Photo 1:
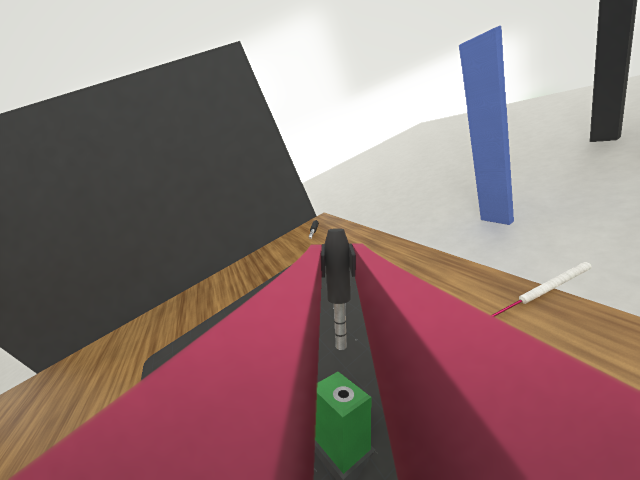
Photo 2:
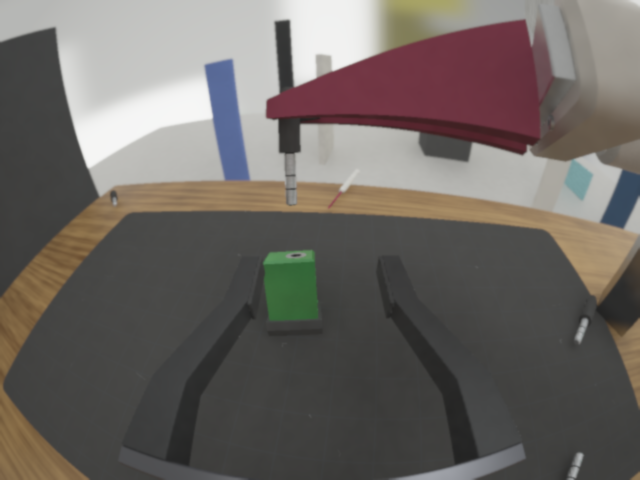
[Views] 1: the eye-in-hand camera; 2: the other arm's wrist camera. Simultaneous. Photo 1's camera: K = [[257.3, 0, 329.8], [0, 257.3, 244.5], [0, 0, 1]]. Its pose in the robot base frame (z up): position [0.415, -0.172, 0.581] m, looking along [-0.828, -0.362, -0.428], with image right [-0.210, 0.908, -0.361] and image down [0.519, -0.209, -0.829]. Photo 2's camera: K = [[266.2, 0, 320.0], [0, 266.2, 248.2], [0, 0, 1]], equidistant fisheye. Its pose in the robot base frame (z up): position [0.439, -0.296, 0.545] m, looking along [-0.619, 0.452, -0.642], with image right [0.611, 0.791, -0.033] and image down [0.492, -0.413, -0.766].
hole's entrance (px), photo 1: (343, 394)
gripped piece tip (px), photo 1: (341, 347)
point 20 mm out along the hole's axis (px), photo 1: (343, 363)
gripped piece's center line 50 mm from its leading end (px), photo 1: (337, 263)
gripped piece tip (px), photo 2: (291, 205)
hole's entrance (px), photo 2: (295, 255)
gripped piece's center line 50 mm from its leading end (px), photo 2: (289, 118)
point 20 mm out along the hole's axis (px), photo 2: (293, 222)
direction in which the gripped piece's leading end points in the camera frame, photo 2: [0.02, 0.95, 0.30]
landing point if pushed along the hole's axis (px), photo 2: (295, 255)
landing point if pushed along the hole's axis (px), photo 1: (341, 394)

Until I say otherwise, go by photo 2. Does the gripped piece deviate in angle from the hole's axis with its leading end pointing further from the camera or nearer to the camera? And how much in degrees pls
further, 4 degrees

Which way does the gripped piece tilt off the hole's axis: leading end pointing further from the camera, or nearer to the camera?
further

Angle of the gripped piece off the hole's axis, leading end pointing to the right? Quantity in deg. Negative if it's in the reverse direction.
-1
